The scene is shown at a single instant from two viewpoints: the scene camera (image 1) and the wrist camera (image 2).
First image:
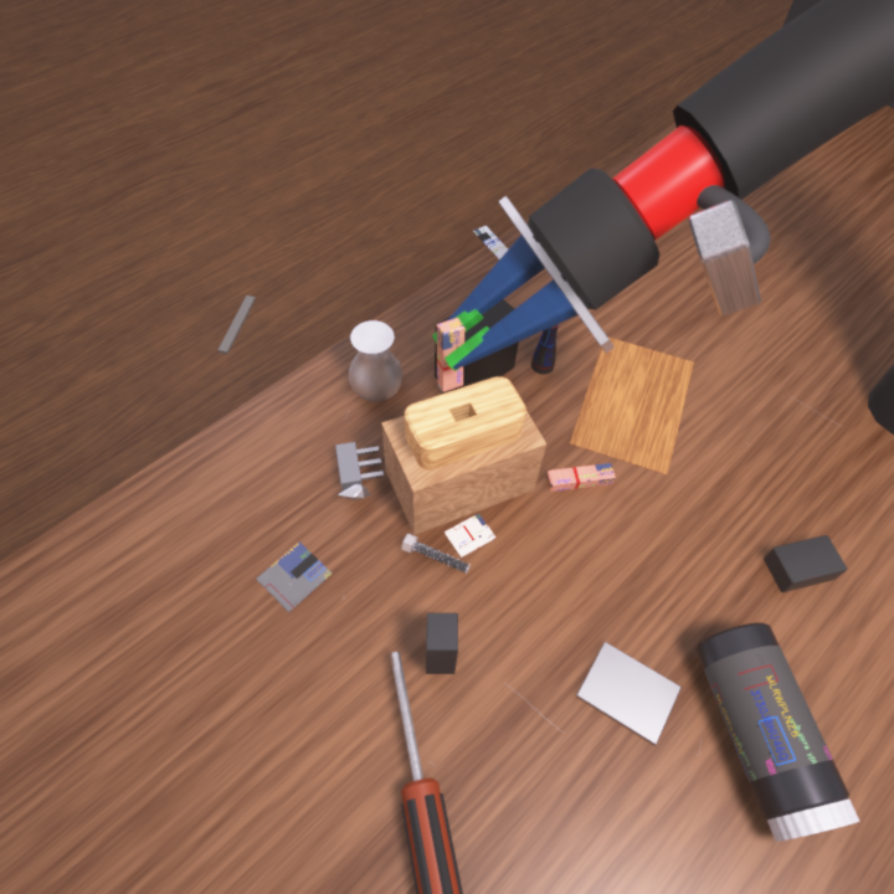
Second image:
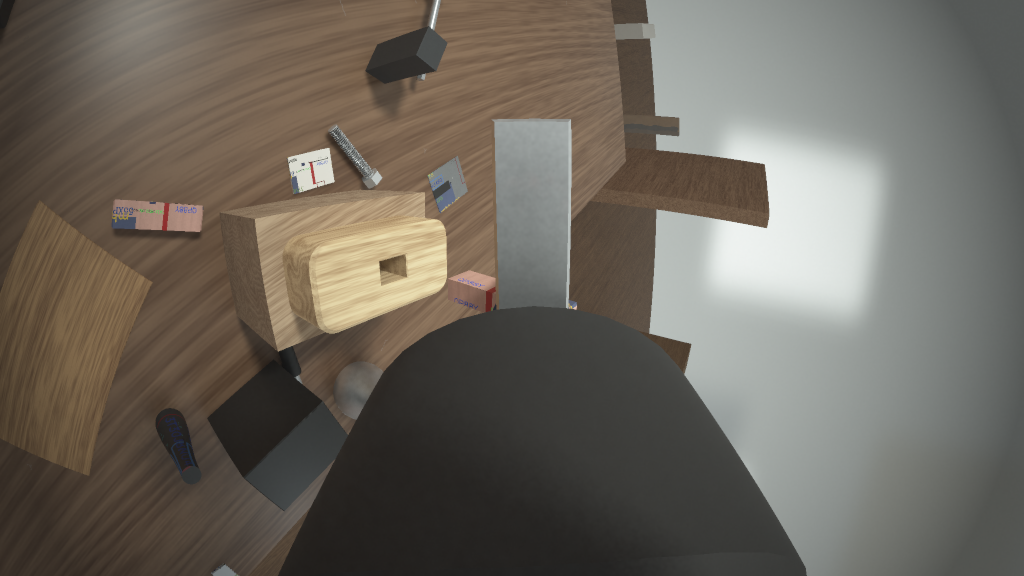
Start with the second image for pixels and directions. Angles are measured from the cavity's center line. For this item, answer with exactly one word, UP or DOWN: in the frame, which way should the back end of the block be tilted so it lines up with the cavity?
UP

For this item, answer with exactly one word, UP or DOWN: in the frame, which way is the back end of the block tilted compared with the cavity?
DOWN

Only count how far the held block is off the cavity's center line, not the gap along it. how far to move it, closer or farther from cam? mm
closer, 10.0 mm
